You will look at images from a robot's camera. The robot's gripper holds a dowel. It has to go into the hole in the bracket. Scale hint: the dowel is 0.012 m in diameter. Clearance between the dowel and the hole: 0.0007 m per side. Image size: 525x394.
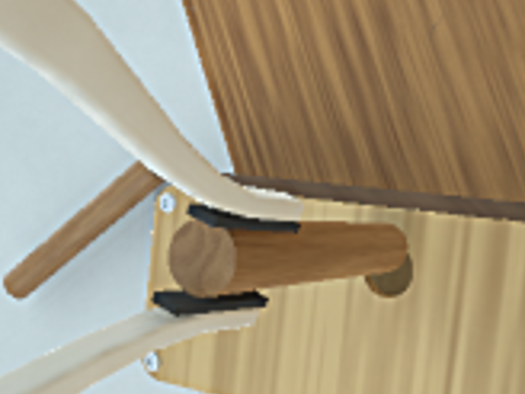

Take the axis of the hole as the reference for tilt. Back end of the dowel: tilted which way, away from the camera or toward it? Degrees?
Toward the camera, 5°
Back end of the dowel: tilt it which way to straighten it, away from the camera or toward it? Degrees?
Away from the camera, 5°
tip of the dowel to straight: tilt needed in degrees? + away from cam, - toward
-5°
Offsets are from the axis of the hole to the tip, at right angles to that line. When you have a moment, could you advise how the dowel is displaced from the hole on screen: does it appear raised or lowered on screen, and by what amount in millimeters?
Raised, 5.6 mm
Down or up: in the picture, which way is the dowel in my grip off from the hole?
up
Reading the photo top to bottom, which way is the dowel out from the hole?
Toward the top
